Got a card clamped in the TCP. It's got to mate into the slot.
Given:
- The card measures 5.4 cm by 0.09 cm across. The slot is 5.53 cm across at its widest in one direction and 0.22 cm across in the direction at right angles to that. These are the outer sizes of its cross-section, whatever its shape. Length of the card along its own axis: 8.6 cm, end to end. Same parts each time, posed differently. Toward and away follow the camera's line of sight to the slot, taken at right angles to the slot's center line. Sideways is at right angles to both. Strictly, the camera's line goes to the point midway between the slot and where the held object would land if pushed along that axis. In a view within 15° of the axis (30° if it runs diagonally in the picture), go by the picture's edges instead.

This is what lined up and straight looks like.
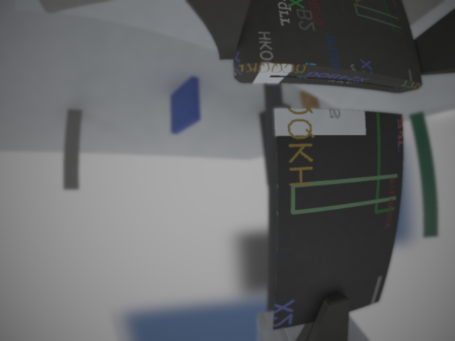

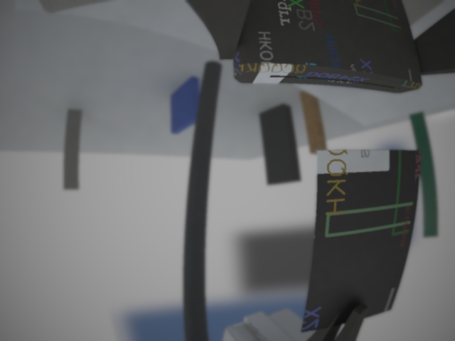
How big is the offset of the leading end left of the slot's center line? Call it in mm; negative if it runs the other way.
-10

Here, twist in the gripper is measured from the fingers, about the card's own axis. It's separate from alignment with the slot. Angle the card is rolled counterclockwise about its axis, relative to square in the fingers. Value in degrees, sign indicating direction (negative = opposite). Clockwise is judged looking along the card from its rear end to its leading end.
30

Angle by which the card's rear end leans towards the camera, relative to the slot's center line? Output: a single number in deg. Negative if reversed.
1

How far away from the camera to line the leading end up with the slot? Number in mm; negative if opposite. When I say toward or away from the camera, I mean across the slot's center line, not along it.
-16

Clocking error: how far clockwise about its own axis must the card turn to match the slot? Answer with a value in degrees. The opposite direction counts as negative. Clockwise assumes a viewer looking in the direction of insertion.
4

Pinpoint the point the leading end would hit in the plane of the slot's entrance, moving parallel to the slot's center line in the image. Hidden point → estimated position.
[373, 88]

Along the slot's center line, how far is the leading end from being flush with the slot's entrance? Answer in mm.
24 mm

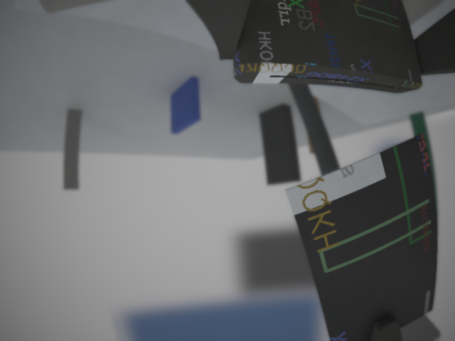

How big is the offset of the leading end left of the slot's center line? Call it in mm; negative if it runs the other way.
-4

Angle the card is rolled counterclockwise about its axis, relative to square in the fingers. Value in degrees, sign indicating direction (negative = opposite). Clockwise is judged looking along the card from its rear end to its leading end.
0

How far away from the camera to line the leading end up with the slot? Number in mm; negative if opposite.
6

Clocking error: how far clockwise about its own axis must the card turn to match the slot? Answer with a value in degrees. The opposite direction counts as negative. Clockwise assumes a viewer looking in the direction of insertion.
12

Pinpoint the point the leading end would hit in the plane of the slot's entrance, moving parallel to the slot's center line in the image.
[357, 76]

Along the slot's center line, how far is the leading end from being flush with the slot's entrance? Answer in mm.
27 mm

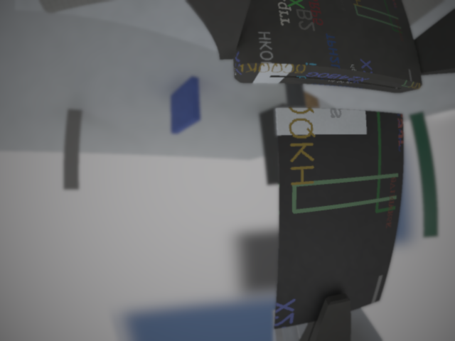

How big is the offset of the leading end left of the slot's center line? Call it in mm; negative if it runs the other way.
0

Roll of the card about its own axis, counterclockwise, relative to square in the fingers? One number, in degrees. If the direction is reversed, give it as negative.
-7

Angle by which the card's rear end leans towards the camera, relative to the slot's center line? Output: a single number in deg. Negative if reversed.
0

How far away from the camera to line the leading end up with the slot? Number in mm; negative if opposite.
0

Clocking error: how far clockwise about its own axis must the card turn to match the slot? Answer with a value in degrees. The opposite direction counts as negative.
0

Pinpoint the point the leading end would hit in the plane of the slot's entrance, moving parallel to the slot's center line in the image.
[347, 81]

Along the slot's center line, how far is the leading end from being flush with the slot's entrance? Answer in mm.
10 mm

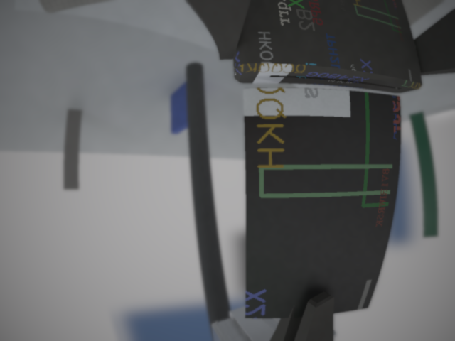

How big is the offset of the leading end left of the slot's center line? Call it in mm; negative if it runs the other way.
6

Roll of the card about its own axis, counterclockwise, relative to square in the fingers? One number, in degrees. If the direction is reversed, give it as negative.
31

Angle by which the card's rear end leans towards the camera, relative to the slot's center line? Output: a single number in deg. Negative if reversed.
-1

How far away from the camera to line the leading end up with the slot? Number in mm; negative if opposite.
9

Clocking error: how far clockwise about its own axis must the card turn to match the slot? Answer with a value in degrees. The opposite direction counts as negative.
10

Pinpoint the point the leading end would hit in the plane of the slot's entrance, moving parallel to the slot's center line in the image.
[328, 75]

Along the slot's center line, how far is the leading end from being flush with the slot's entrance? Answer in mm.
5 mm
